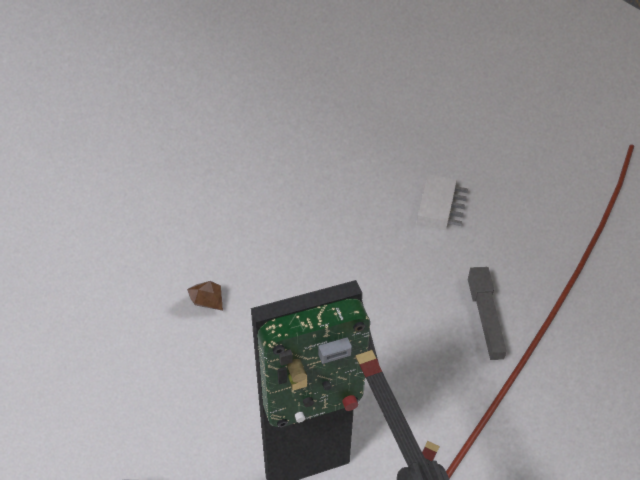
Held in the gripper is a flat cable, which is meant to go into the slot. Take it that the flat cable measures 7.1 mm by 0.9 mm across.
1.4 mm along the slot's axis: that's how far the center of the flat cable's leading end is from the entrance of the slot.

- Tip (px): [363, 353]
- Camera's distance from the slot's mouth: 32.4 cm
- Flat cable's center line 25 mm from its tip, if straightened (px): [387, 406]
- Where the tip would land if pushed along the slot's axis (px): [362, 350]
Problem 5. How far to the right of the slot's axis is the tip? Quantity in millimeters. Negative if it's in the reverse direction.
10.0
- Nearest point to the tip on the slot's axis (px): [338, 358]
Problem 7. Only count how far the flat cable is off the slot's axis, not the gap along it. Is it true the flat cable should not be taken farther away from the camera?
Yes
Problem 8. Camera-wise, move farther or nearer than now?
Nearer
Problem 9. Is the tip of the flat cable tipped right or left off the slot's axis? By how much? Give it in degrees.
1 deg left
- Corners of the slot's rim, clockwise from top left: [327, 357], [347, 351], [347, 354], [327, 360]
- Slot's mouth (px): [337, 355]
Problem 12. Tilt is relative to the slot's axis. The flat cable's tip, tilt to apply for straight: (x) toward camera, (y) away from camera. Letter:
y
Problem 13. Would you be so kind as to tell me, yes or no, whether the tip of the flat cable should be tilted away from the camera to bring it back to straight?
Yes
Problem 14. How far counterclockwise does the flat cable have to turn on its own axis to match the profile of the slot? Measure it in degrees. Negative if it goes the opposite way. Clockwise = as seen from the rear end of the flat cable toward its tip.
1
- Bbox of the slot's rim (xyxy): [327, 351, 347, 360]
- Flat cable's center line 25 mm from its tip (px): [390, 408]
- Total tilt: 7 deg
